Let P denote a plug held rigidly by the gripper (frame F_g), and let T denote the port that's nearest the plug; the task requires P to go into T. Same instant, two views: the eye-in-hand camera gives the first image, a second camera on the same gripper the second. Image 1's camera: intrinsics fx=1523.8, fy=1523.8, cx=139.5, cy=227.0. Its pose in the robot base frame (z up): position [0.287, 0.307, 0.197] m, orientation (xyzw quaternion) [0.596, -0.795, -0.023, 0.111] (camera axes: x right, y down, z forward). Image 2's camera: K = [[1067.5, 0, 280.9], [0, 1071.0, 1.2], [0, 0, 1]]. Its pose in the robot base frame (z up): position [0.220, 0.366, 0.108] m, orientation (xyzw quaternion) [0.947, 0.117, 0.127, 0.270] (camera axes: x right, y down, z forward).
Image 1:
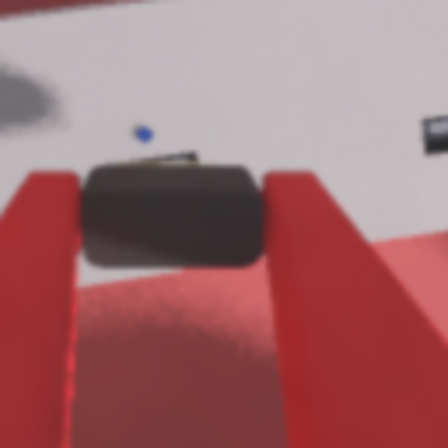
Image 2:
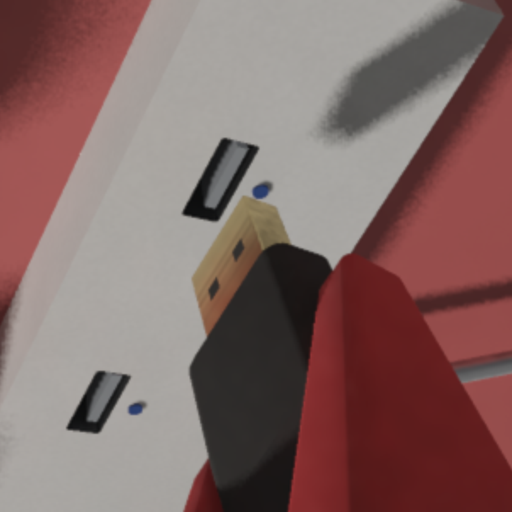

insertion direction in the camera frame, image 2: [-0.18, -0.54, 0.82]
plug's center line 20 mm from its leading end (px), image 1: [170, 212]
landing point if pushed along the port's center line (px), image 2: [222, 186]
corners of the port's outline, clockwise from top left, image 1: [97, 164], [197, 150], [202, 189], [102, 204]
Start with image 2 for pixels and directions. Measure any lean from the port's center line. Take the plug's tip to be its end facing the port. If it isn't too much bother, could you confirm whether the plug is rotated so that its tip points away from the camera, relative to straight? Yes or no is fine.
Yes
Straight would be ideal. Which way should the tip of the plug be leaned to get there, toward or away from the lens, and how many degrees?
Toward the lens, 7°
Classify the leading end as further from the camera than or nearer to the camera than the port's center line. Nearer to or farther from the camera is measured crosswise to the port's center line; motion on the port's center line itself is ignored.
further
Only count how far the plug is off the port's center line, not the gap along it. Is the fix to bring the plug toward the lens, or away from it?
Toward the lens, 0.9 mm.
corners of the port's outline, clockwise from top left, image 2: [222, 136], [260, 146], [217, 222], [180, 214]
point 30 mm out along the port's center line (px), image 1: [196, 217]
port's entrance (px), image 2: [220, 181]
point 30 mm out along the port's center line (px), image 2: [261, 399]
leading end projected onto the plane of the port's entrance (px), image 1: [155, 171]
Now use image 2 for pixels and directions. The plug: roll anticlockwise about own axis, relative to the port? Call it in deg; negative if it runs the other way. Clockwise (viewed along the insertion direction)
-7
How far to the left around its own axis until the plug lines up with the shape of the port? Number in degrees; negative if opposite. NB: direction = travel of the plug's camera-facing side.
7
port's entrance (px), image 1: [150, 177]
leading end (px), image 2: [233, 242]
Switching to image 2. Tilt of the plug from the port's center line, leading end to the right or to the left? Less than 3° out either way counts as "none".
left
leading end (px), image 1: [167, 181]
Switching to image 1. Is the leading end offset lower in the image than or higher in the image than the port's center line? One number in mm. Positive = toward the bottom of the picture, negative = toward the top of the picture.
-0.7
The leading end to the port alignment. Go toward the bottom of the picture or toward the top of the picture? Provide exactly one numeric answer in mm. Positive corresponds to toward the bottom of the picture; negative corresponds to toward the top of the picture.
0.7
